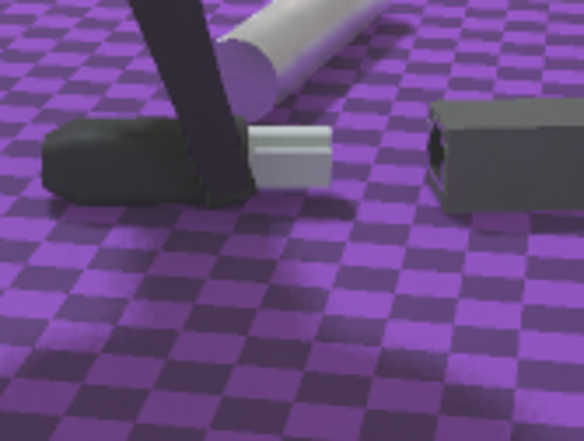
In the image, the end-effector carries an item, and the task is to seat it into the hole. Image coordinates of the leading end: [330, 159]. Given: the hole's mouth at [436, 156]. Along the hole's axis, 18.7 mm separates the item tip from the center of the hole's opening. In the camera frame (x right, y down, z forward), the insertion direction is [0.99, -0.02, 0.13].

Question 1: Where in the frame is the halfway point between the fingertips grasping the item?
[226, 176]
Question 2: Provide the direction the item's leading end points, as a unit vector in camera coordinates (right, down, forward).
[1.00, 0.00, 0.04]
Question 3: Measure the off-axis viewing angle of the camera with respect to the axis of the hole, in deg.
78
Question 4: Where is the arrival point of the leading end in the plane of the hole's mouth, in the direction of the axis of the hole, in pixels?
[433, 157]
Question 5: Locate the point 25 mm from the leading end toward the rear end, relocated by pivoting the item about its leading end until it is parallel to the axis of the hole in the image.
[190, 163]
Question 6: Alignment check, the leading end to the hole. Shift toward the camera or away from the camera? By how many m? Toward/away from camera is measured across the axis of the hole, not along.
Unclear from this view: somewhere between 0.010 m toward and 0.003 m away. A closer look or another angle would help.
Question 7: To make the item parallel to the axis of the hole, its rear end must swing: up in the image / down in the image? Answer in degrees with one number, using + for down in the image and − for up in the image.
1
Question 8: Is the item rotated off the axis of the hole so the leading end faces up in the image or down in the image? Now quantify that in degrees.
1° down
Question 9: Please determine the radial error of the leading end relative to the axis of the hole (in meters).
0.003
